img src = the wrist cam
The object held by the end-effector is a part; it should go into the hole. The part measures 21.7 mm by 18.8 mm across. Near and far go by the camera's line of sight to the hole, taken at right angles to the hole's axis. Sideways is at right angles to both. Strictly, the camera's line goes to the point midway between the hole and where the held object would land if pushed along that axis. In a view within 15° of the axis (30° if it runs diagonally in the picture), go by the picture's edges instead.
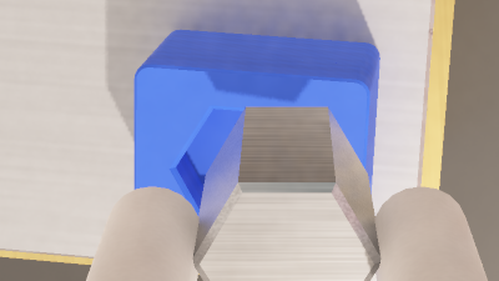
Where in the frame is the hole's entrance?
(247, 174)

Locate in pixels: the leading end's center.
(286, 171)

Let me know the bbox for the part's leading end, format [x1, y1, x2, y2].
[218, 111, 355, 230]

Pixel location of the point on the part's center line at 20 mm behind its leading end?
(286, 225)

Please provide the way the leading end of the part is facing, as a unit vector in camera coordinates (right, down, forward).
[0.00, -0.32, 0.95]

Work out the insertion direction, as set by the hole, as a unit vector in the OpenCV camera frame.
[0.13, -0.33, 0.93]

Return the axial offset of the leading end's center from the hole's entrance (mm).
16 mm

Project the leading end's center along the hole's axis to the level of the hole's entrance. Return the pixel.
(300, 136)

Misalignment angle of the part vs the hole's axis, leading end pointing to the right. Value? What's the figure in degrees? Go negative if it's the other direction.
-7

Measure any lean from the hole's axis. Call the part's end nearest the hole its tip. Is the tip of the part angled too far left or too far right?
Too far left

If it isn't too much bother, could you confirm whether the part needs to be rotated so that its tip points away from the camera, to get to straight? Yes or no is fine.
No

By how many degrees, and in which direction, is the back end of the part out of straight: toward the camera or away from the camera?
3°, toward the camera

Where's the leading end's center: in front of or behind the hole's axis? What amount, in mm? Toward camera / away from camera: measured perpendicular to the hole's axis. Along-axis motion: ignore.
in front, 9 mm

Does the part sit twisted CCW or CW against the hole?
It sits twisted 2° CCW.

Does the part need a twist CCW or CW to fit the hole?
It needs a 2° twist CW.
